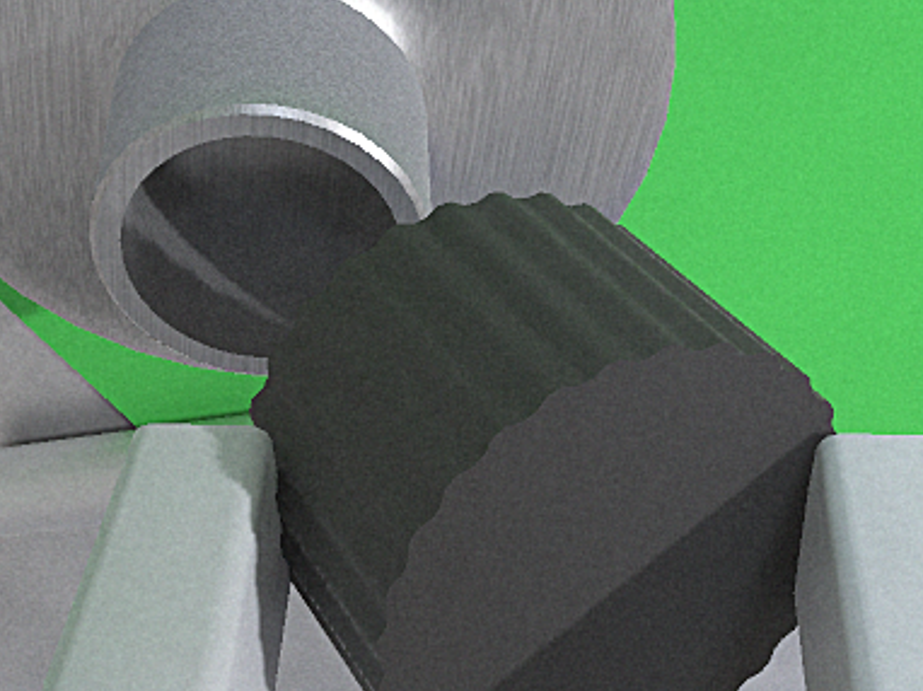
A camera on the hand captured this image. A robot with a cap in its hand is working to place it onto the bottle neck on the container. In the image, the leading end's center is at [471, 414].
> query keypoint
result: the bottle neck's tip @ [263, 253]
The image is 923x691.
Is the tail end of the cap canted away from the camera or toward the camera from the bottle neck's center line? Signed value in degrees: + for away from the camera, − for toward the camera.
-11
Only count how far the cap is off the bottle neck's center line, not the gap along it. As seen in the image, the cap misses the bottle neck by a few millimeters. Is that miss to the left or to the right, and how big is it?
To the right, 15.2 mm
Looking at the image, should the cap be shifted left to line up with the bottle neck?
Yes
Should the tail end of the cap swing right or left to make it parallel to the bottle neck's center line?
Left
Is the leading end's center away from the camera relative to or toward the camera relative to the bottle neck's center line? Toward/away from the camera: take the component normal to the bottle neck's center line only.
Toward
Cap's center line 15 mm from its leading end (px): [578, 532]
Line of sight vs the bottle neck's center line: 38 degrees
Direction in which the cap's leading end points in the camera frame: [-0.50, -0.54, 0.68]
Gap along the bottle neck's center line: 21.1 mm
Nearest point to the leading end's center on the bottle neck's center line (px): [251, 441]
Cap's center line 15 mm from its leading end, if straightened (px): [482, 577]
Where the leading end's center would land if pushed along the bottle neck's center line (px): [459, 230]
